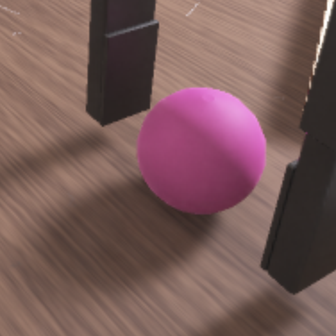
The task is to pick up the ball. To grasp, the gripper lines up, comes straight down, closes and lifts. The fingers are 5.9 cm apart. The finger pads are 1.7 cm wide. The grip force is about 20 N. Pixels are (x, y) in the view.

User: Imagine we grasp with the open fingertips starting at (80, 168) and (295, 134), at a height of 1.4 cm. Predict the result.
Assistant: It's held firmly, and lifts cleanly.
